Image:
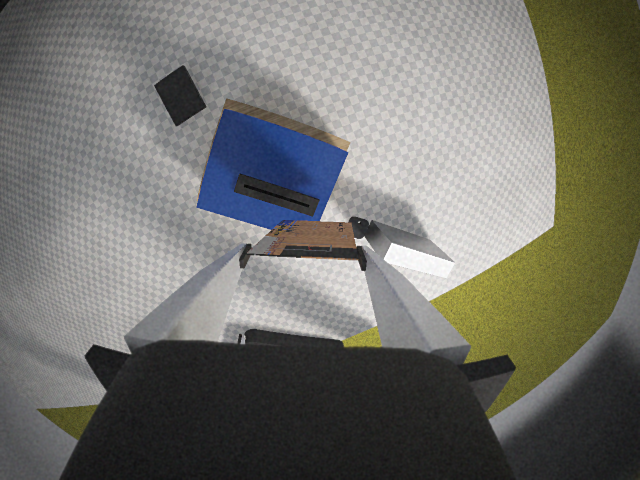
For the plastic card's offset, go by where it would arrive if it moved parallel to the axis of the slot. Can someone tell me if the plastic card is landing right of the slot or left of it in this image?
It's landing right of it.

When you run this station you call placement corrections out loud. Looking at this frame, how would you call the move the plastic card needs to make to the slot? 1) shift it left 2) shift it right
1

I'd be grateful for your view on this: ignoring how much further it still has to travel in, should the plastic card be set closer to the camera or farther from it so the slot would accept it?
closer

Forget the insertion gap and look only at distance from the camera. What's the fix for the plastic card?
Move it toward the camera.

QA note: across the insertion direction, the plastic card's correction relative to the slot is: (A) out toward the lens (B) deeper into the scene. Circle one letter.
A

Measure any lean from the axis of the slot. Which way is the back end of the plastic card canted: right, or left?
It's canted left.

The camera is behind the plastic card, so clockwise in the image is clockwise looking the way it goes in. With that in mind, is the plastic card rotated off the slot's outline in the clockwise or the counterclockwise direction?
It's rotated off in the counterclockwise direction.

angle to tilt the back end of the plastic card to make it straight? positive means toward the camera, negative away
-13°

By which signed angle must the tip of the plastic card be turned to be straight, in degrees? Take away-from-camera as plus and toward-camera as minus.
-13°
